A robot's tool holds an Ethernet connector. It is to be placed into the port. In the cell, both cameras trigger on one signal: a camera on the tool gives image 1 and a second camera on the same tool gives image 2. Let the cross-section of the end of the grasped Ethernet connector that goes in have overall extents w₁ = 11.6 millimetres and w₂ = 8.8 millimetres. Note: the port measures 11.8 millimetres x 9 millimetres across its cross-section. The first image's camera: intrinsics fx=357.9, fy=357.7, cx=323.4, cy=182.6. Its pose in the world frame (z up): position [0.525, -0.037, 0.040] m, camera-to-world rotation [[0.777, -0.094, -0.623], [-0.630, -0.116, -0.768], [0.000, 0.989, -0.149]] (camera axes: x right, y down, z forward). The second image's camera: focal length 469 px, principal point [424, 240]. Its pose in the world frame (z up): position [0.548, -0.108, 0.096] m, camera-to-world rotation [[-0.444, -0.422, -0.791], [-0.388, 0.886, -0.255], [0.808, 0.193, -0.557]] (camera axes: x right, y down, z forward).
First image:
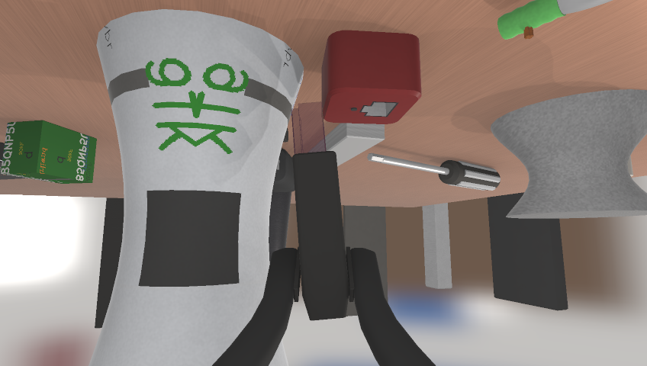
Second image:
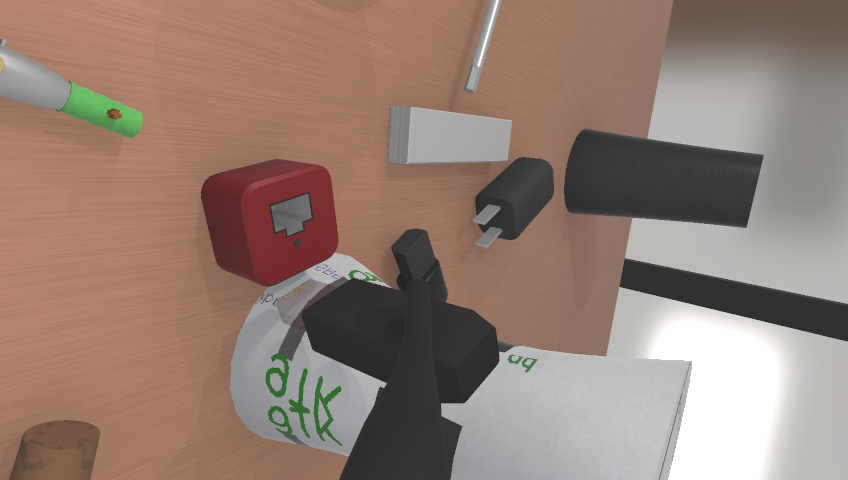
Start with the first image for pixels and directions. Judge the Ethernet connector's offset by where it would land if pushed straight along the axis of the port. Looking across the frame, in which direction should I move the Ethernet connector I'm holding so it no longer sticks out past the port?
To the right.

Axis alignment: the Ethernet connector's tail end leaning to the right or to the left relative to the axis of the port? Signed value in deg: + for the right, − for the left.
5.0

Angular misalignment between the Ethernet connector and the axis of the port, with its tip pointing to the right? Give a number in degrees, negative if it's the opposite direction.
-5.0

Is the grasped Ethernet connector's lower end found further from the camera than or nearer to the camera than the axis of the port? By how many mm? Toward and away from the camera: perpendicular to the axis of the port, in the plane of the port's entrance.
8.9 mm nearer

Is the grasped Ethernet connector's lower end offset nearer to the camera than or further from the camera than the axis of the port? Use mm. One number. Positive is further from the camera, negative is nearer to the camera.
-8.9

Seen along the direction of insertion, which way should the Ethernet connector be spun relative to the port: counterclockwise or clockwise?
It should be spun clockwise.

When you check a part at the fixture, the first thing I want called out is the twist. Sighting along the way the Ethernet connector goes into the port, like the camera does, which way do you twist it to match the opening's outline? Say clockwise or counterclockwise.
clockwise

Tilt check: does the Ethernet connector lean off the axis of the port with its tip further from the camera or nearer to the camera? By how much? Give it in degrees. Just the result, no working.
1.8° further

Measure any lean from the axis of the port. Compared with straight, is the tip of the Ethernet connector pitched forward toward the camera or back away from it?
The tip is pitched back away from the camera.
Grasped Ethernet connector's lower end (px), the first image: [310, 110]
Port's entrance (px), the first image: [380, 109]
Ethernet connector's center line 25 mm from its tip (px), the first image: [317, 194]
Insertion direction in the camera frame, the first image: [0.00, -0.99, 0.15]
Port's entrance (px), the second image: [292, 212]
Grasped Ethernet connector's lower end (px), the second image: [296, 299]
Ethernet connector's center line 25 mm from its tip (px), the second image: [362, 322]
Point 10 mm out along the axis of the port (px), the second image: [318, 218]
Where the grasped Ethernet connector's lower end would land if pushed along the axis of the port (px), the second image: [289, 297]
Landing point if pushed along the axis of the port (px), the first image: [310, 100]

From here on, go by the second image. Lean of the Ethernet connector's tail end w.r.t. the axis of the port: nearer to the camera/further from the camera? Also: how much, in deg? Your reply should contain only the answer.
4.8° nearer

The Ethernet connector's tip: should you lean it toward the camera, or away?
toward
